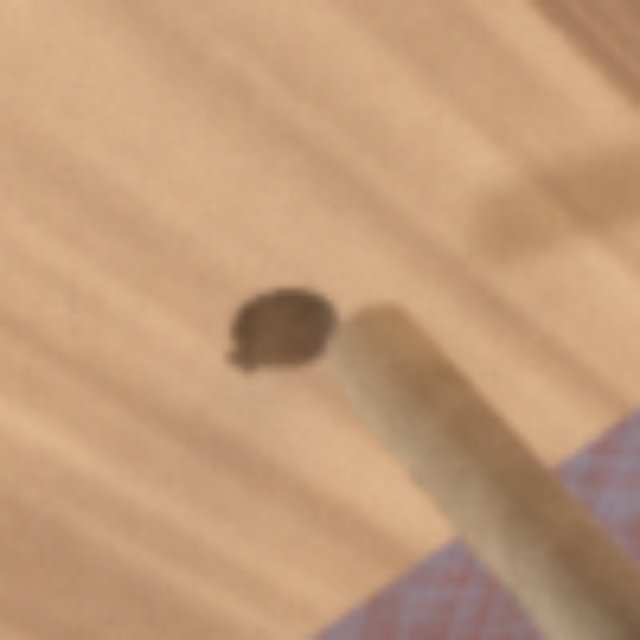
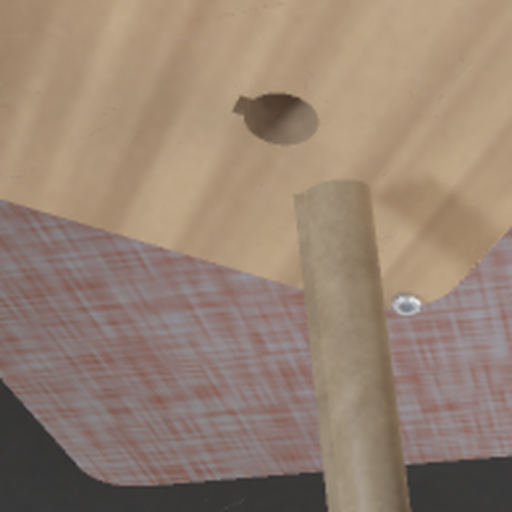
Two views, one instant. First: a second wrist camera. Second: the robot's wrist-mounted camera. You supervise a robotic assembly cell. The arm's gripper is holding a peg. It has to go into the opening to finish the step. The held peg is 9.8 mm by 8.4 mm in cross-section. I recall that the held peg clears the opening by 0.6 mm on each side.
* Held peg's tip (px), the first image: (369, 342)
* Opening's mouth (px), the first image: (286, 329)
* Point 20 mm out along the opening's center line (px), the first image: (315, 484)
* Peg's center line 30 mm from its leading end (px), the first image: (560, 560)
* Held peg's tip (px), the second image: (337, 192)
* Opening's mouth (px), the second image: (281, 119)
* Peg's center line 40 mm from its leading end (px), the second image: (374, 499)
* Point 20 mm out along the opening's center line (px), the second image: (269, 241)
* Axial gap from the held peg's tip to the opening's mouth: 9.1 mm
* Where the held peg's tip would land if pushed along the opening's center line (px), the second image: (340, 139)
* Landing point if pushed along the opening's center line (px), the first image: (354, 275)

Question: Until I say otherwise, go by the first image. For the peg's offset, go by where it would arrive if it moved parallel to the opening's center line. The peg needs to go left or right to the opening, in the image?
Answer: Left

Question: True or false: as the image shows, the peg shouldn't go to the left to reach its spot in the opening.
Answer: False

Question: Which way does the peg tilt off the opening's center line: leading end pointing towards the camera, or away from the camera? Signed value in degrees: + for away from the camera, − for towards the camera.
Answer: -3

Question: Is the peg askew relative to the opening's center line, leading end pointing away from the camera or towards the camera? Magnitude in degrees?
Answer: Towards, 3°

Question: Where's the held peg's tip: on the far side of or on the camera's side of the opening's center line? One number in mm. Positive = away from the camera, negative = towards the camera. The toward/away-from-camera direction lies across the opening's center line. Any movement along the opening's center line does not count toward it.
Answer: -4.8

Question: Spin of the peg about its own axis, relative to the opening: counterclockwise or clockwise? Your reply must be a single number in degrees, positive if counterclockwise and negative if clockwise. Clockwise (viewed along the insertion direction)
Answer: 31

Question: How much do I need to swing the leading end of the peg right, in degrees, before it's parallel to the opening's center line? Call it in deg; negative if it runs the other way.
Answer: 21

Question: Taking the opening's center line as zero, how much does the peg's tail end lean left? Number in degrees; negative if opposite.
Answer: -21

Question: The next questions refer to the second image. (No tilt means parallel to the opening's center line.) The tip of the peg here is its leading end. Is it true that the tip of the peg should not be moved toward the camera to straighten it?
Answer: Yes

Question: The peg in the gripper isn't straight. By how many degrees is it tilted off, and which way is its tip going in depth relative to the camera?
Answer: 18°, tip toward the camera
